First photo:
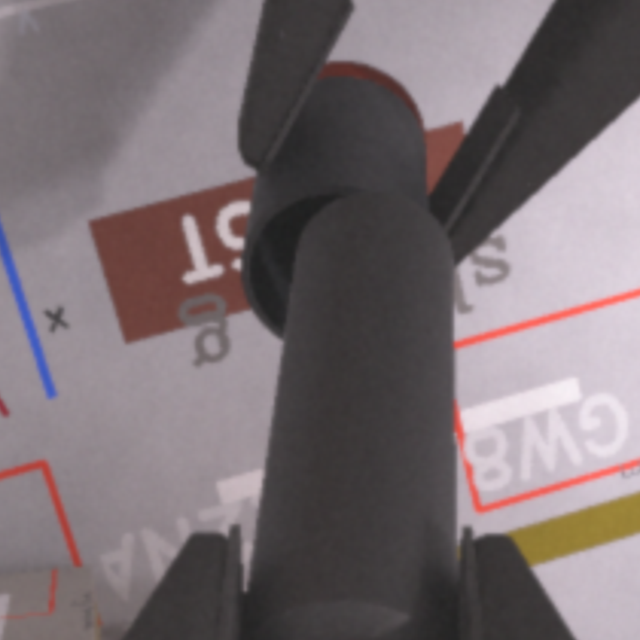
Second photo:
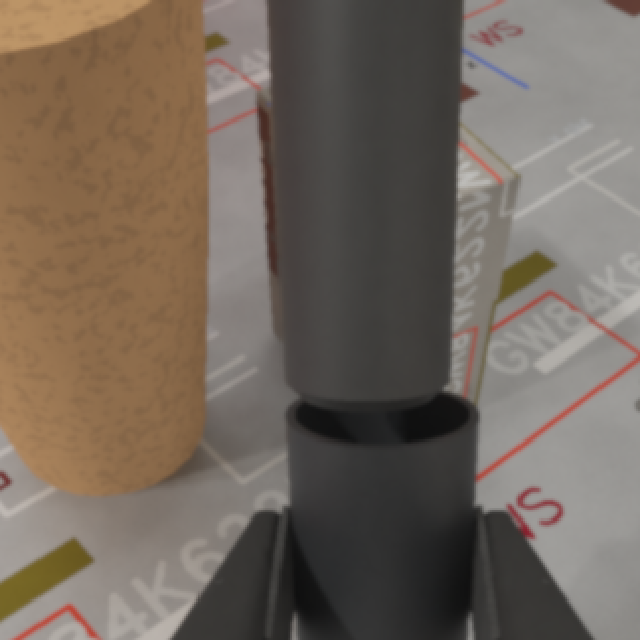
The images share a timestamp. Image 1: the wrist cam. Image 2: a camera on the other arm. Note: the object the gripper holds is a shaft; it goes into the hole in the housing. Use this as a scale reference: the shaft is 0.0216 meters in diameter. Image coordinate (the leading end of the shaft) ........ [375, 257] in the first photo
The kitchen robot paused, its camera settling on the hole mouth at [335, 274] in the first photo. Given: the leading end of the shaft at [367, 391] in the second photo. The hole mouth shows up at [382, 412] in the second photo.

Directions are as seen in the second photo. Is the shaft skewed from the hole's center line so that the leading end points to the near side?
yes

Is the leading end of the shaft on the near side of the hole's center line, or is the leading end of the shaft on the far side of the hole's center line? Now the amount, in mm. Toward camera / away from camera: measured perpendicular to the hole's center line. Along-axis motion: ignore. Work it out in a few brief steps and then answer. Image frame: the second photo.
The second photo: leading end at [367, 391], hole at [382, 412]
The first photo: leading end at [375, 257], hole at [335, 274]
Let g be the gap along the axis, d the offset away from the second photo's camera, and s the offset to the right in the second photo
s ≈ -2.0 mm
In the second photo it looks 2.6 mm out along the axis: 0.94 g + 0.34 d = 2.6
In the first photo it looks -2.8 mm out along the axis: 0.48 g + 0.79 d - 0.39 s = -2.8
Solving: g = 5.6 mm, d = -8.0 mm
Final answer: near side, 8.0 mm

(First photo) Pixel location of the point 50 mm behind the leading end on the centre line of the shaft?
[360, 485]

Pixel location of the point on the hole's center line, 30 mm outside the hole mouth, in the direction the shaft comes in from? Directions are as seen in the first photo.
[327, 390]

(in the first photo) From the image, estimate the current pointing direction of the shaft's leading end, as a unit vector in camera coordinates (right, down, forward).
[0.04, -0.69, 0.73]

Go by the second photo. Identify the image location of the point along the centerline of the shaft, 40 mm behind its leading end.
[365, 43]

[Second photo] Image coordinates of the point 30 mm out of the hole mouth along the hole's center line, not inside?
[382, 185]

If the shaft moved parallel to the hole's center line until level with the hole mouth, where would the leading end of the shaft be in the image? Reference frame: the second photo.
[367, 432]

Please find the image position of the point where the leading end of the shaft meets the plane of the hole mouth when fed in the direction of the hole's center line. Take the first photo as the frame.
[375, 238]

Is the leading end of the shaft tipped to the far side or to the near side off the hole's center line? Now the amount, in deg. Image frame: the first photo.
near side, 2 deg

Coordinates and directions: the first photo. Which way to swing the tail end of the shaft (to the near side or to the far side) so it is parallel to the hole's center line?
near side

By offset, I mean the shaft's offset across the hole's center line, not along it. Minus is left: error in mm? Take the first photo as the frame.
5.5 mm

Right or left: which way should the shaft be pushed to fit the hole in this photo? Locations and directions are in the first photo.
It should be pushed to the left.
